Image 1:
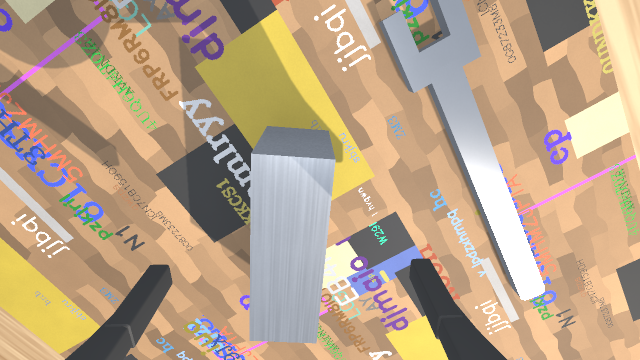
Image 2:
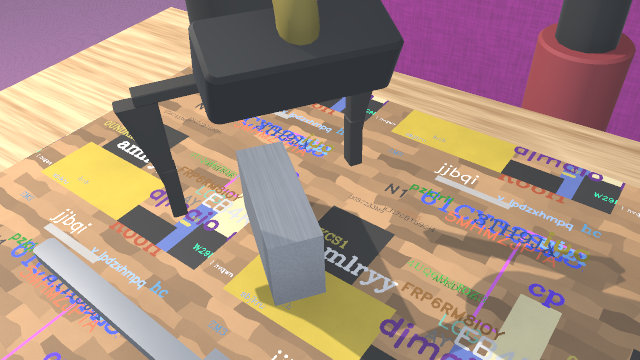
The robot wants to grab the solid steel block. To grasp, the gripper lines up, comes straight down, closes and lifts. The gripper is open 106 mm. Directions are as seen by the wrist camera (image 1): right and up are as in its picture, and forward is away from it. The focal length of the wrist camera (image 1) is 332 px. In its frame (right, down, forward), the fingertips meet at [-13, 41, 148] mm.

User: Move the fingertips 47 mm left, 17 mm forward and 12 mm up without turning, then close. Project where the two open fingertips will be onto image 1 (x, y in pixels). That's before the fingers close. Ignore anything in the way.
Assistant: [90, 239] and [305, 234]

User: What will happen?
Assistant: A finger hits the solid steel block on the way in.
